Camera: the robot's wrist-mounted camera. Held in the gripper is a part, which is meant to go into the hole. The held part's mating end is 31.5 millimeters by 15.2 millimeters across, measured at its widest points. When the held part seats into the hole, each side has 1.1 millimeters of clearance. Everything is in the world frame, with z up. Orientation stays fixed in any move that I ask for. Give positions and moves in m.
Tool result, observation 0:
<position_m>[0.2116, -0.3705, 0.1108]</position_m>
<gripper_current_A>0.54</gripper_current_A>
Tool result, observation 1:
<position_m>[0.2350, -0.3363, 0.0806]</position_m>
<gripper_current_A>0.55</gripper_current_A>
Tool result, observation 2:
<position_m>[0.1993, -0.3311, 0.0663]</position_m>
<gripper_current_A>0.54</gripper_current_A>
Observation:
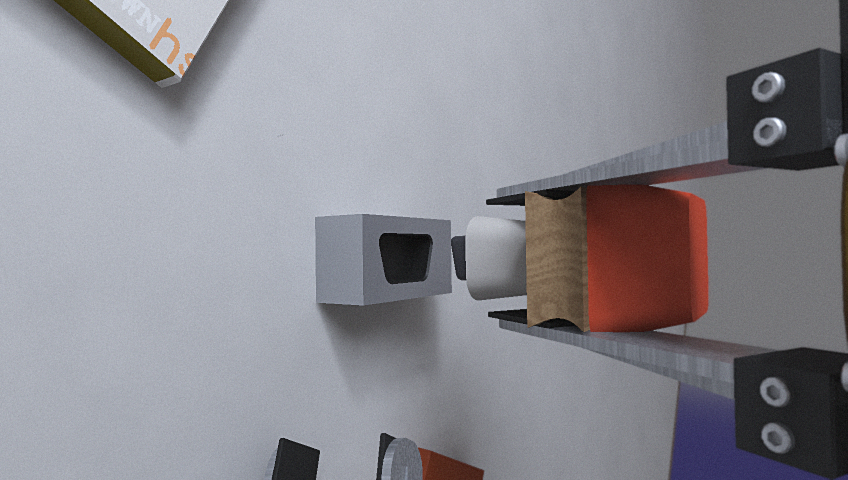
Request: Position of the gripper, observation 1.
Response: [0.2350, -0.3363, 0.0806]
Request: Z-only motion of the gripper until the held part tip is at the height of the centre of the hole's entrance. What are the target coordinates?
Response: [0.1993, -0.3311, 0.0376]
